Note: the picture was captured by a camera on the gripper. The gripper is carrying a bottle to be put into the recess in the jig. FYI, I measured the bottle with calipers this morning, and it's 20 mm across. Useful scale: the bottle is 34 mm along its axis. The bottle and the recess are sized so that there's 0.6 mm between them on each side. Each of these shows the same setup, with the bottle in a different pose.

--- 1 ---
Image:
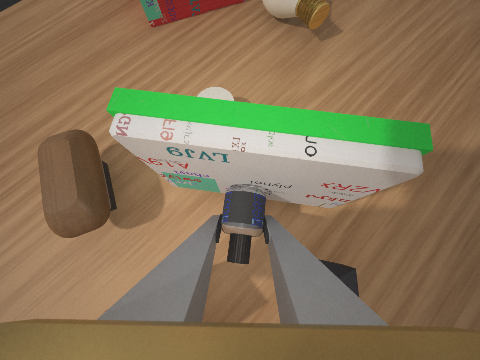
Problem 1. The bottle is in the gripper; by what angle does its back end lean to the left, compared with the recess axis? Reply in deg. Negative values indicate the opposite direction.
-1
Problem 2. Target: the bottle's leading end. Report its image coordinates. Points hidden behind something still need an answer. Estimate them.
[246, 190]

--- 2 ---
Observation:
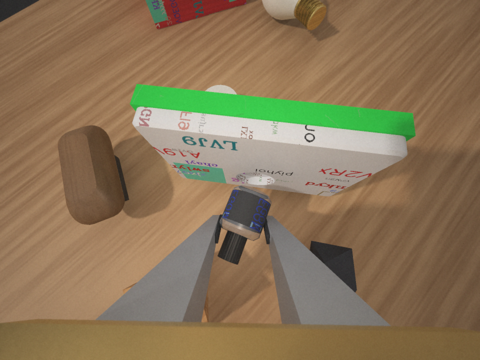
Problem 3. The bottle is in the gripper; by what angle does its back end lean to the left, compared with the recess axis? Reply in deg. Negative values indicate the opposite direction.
14
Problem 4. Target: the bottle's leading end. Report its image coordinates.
[253, 192]

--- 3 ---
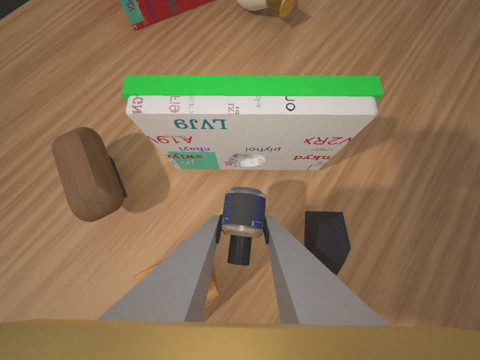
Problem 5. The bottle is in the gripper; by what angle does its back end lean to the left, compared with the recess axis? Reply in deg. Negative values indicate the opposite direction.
6
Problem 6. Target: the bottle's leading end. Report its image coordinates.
[246, 191]

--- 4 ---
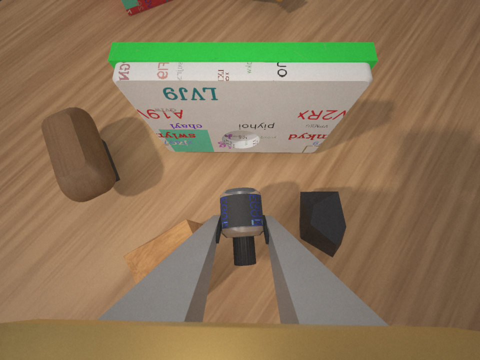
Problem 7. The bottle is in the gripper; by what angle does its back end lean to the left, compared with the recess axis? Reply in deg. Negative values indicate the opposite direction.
-5
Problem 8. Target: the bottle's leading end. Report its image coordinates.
[239, 191]

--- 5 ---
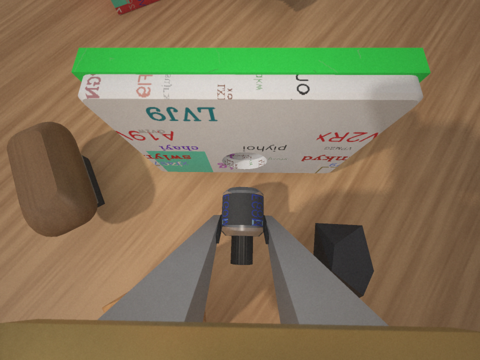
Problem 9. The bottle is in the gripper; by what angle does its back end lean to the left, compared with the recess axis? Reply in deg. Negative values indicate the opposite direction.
1
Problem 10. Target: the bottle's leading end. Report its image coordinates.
[243, 190]

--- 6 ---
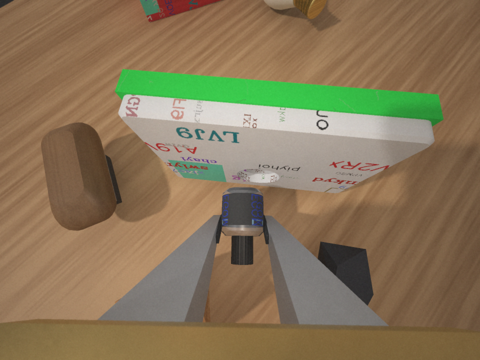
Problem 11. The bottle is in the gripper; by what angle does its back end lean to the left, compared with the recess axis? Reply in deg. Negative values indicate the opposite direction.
-5
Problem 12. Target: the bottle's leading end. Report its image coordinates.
[242, 190]
